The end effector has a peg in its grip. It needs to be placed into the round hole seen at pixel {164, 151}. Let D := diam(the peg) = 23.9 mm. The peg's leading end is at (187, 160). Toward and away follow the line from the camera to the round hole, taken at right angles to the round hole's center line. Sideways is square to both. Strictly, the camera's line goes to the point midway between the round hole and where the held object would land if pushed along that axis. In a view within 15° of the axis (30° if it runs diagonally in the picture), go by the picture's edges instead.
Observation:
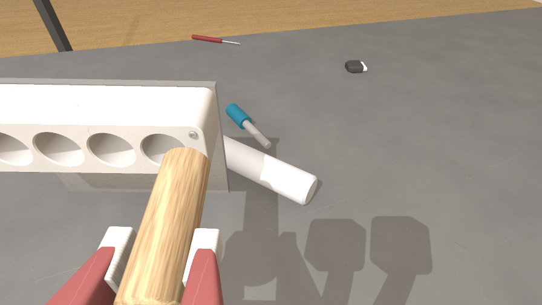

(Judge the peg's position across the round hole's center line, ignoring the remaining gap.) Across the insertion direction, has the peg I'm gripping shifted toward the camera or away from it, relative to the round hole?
It has shifted toward the camera.

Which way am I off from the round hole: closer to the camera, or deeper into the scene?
Closer to the camera.

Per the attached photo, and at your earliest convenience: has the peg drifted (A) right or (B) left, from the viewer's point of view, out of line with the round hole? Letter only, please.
A

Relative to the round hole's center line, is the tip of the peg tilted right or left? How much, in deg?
2 degrees left

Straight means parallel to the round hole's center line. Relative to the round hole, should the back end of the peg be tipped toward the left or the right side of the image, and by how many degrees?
Toward the left side, 2 degrees

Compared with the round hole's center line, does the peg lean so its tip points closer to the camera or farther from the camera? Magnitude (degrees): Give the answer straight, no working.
2 degrees closer

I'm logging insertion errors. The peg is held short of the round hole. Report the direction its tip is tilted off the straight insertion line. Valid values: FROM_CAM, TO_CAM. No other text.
TO_CAM
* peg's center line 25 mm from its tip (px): (177, 200)
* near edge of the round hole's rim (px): (169, 136)
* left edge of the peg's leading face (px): (168, 155)
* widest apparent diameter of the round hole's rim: 46 px
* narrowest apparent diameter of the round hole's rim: 30 px
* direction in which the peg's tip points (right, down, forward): [-0.01, -0.72, 0.69]
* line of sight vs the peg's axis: 49 degrees
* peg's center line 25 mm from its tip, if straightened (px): (175, 199)
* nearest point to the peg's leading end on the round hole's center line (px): (158, 165)
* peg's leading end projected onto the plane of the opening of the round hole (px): (192, 147)
